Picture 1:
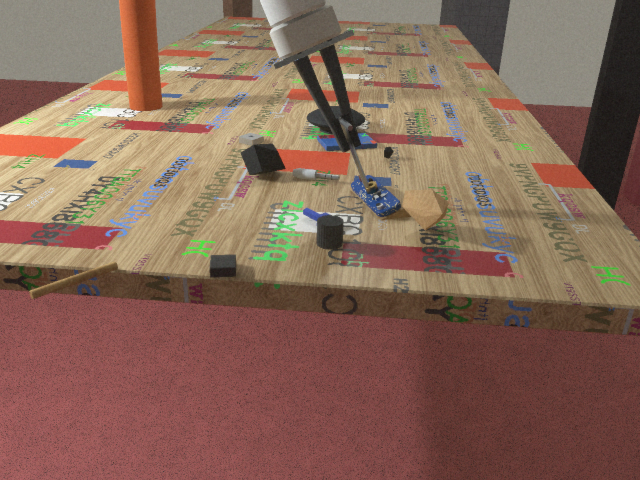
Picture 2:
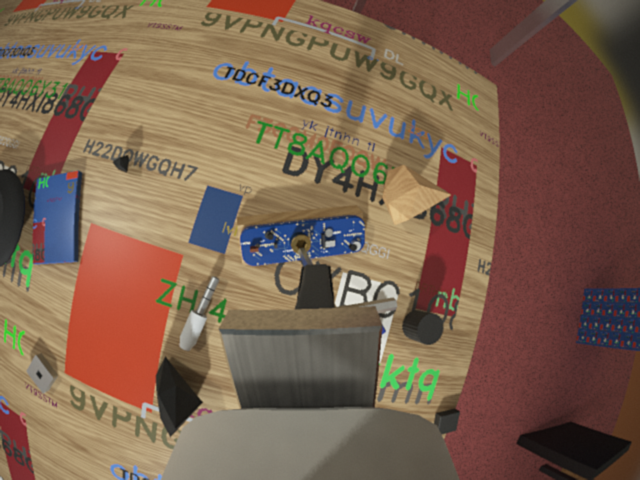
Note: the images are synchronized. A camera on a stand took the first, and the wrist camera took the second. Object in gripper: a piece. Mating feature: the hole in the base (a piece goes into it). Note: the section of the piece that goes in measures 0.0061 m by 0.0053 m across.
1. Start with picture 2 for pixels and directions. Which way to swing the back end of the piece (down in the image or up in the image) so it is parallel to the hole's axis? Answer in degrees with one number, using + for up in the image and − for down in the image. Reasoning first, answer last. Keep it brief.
Tip at (301, 251)
20 mm back along its center line: (307, 261)
If it were straight, that would be at (307, 261)
The difference has a component of 0.6 px down in the image
At about 1.49 px/mm, that's 0.6 / 1.49 = 0.4 mm
Its back end leans asin(0.4 / 20) = 1° that way, so its tip points up in the image
=> 1

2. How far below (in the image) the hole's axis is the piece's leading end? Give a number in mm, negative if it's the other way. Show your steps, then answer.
Tip at (301, 251), hole at (301, 244)
Gap along the axis ≈ 0.2 mm
Pushed straight in, it lands at (301, 251)
Its miss has a component of 6.6 px down in the image
Scale that way ≈ 1.38 px/mm
Offset = 6.6 / 1.38 = 4.8 mm
=> 4.8

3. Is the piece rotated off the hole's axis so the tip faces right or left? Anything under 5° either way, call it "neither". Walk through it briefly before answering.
Tip at (301, 251)
20 mm back along its center line: (307, 261)
If it were straight, that would be at (307, 261)
The difference has a component of 0.9 px left
At about 1.56 px/mm, that's 0.9 / 1.56 = 0.6 mm
Its back end leans asin(0.6 / 20) = 2° that way, so its tip points right
=> neither

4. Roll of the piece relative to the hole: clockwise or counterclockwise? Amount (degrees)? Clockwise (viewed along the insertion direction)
Can't tell exactly from this view: probably between 14° clockwise and 14° counterclockwise. I'd look again from closer, or from another side.

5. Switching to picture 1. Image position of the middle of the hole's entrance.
(370, 184)

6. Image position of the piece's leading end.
(366, 186)

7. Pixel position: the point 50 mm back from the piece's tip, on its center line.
(351, 148)

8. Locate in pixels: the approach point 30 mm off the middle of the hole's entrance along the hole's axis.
(362, 162)

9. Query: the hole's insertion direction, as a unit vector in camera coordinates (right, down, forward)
[0.33, 0.79, 0.52]

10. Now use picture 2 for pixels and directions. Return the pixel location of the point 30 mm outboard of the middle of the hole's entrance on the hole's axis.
(311, 259)

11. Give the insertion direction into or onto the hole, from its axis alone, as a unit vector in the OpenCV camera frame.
[-0.25, -0.27, 0.93]

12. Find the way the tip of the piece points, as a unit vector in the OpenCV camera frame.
[-0.22, -0.29, 0.93]

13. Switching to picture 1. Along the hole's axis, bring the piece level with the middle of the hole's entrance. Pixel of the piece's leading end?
(366, 186)
